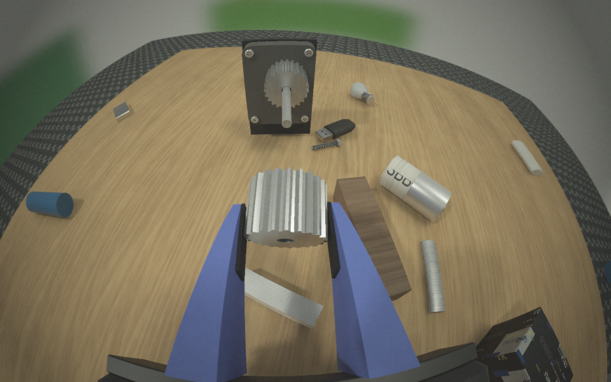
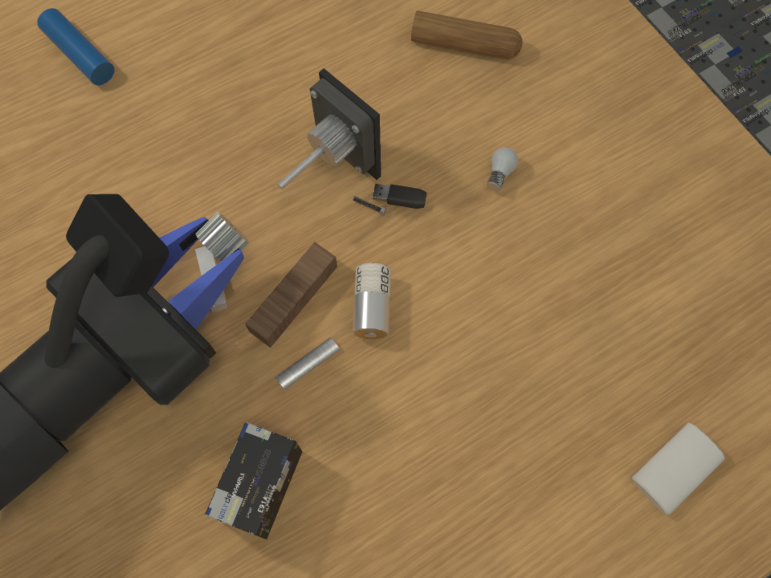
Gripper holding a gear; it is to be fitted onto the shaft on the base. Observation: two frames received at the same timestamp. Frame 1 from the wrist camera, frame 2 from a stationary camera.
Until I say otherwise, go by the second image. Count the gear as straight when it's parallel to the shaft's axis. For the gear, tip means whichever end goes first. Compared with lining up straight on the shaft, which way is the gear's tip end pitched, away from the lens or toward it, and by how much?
Toward the lens, 15°
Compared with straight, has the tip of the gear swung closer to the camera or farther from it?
closer
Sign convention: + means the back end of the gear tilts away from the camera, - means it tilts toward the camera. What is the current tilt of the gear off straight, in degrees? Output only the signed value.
+15
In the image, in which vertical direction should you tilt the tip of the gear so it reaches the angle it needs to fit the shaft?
Down
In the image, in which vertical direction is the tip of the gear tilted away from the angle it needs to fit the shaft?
Up
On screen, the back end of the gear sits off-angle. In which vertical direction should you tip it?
Up
